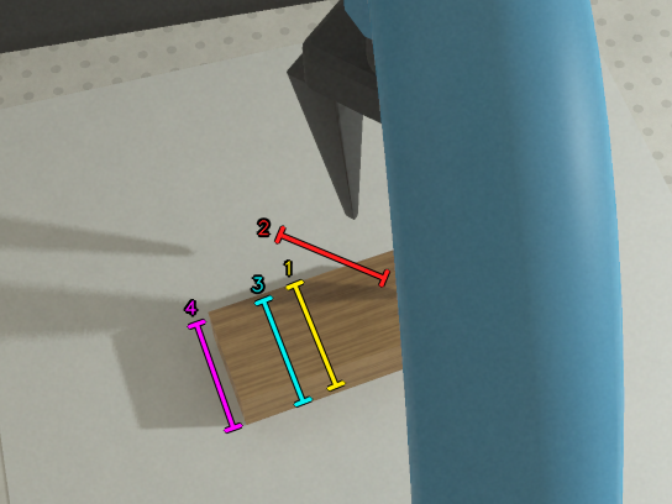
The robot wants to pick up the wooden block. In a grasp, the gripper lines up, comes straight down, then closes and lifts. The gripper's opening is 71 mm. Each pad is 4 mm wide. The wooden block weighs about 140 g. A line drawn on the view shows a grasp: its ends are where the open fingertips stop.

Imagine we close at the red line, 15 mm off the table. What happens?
A finger hits the wooden block on the way in.
